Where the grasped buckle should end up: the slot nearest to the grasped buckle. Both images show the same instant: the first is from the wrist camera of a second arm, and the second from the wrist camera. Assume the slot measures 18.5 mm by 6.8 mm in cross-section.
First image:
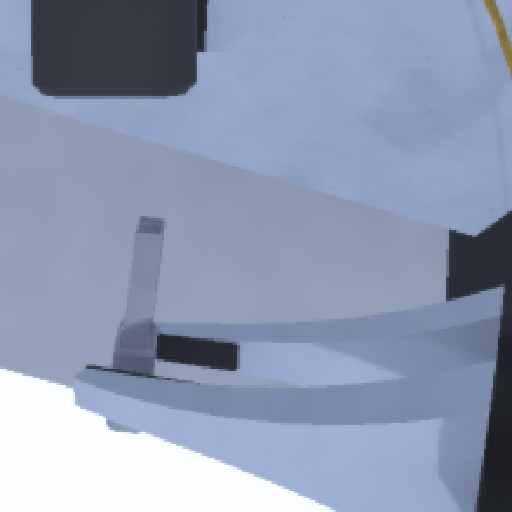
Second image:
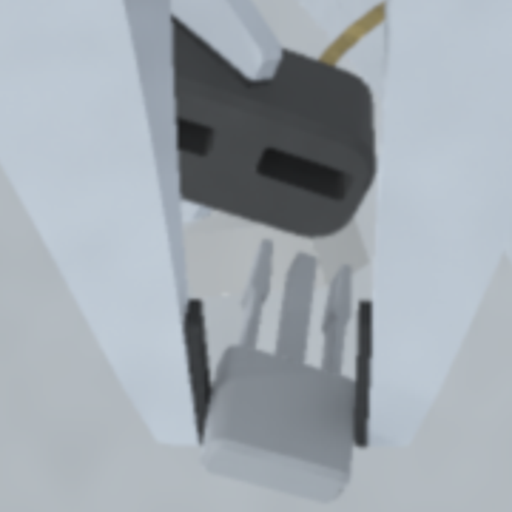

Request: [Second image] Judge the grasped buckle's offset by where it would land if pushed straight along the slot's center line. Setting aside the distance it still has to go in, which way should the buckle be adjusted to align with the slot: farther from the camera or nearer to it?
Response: Farther
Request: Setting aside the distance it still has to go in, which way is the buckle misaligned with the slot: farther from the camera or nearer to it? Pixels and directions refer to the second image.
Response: Nearer
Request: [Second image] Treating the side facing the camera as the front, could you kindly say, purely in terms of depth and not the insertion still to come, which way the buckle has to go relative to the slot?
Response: Toward the back
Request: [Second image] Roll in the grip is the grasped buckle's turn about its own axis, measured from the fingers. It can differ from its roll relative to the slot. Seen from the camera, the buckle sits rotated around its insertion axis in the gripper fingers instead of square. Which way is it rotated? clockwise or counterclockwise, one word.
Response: clockwise
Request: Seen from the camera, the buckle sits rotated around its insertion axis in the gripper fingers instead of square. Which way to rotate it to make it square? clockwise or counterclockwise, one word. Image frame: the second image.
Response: counterclockwise
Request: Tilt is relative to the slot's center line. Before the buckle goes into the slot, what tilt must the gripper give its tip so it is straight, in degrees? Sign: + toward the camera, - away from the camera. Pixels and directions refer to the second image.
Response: -7°
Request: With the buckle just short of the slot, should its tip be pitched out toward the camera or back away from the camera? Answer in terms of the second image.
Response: Back away from the camera
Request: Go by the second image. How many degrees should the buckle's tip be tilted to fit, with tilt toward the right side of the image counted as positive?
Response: -4°
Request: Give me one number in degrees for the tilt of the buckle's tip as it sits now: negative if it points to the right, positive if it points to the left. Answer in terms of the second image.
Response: -4°
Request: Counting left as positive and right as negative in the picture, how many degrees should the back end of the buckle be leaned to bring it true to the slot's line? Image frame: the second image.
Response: -4°
